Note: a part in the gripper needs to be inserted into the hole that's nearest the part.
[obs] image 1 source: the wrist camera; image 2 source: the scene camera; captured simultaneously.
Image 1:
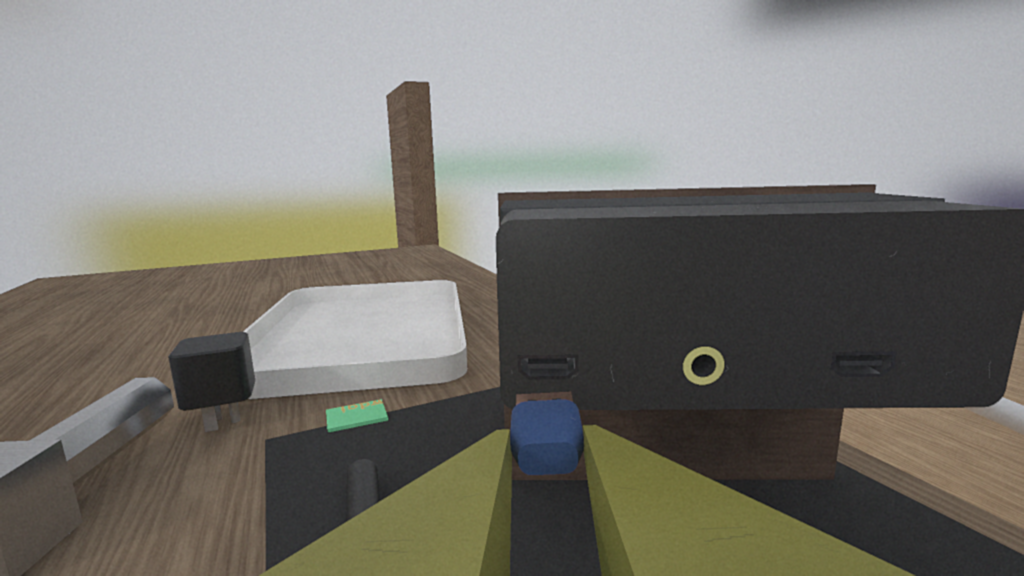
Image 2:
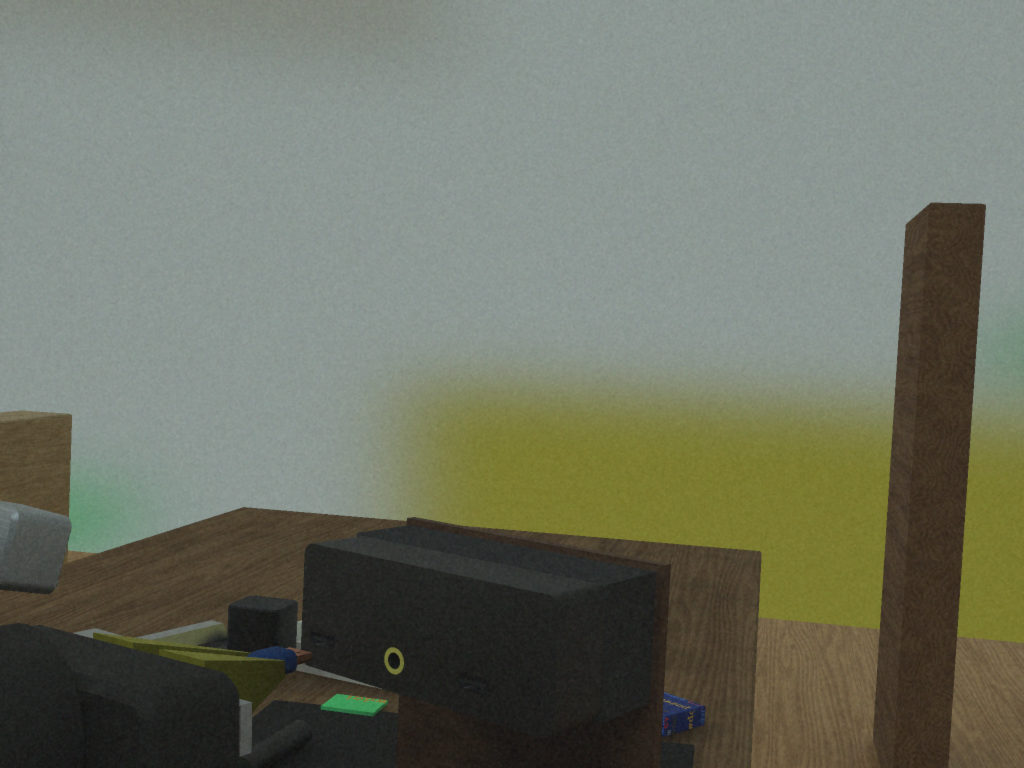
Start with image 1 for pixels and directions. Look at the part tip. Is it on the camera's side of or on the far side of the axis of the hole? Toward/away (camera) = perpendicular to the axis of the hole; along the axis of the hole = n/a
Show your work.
Image 1: tip at [544, 400], hole at [548, 367]
Image 2: tip at [301, 654], hole at [322, 640]
Let g be the gap along the axis, d the offset away from image 1's camera, and s the offset to the right in image 1
s ≈ -1.7 mm
In image 1 it looks 8.4 mm out along the axis: 0.39 g + 0.92 d + 0.01 s = 8.4
In image 2 it looks 10.1 mm out along the axis: 0.74 g + 0.19 d - 0.64 s = 10.1
Solving: g = 11.0 mm, d = 4.5 mm
So: Far side
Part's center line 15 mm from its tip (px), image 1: [546, 430]
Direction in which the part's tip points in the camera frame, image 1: [0.03, -0.24, 0.97]
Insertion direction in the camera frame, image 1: [0.03, -0.24, 0.97]
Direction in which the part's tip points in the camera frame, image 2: [0.61, -0.01, 0.79]
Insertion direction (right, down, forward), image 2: [0.61, -0.01, 0.79]
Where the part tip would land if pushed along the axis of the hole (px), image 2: [319, 650]
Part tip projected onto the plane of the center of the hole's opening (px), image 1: [543, 382]
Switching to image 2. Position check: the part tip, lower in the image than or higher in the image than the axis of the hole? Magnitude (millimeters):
3.9 mm lower
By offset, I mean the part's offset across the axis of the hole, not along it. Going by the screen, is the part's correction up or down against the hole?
The correction is up on the screen.
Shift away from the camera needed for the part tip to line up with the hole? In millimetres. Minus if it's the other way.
-3.0
